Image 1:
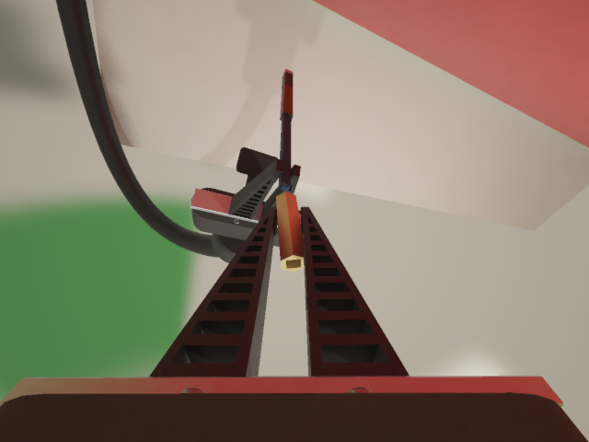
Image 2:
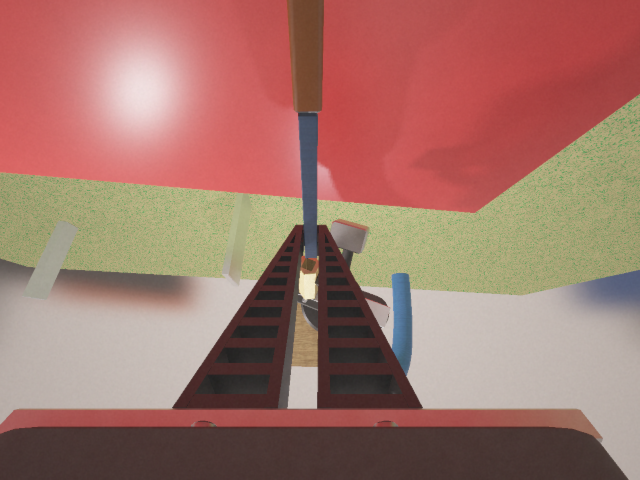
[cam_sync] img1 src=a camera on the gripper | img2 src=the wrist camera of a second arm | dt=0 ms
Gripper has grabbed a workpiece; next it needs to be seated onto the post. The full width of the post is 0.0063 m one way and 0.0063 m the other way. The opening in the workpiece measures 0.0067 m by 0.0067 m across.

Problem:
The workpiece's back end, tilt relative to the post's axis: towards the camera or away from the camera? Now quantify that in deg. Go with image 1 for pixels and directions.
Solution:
10° towards
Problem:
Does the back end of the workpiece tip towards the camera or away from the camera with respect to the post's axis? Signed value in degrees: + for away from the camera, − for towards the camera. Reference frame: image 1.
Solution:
-10
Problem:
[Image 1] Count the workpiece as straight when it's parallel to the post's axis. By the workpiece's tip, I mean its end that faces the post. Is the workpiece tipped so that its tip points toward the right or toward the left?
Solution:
Its tip points toward the left.
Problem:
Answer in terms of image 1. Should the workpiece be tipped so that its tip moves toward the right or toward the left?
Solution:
Its tip should move toward the right.
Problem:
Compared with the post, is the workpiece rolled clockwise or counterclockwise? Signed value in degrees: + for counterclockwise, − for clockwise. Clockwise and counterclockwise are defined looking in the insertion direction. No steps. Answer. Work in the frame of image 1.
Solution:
26
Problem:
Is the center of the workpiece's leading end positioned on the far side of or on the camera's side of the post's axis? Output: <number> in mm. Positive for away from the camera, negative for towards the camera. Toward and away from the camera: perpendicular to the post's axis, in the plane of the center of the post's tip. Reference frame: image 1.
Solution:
0.6
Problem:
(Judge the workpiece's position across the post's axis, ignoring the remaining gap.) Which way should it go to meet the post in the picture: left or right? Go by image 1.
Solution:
Left
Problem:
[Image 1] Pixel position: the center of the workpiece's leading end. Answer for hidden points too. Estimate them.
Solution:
[286, 200]
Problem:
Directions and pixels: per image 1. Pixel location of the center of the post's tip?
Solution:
[284, 188]
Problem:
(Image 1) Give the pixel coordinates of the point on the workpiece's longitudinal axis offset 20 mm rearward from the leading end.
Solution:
[288, 223]
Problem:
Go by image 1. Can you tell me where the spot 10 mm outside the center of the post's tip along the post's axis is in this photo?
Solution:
[284, 201]
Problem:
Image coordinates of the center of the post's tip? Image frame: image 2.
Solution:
[311, 255]
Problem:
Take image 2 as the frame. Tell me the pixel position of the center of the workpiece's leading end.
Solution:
[308, 264]
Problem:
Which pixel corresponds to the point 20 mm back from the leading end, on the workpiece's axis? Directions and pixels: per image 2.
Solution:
[308, 277]
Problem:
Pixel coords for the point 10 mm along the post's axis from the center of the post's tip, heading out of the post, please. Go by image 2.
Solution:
[311, 265]
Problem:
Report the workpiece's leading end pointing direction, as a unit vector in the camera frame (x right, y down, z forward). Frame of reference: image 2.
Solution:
[0.04, -0.50, -0.86]
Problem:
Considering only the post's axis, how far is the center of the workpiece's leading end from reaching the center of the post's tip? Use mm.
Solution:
8.4 mm
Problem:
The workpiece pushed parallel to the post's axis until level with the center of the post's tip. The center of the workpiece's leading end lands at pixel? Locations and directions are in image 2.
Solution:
[308, 255]
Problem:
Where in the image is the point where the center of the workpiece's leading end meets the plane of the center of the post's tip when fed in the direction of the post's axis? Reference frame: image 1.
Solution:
[286, 189]
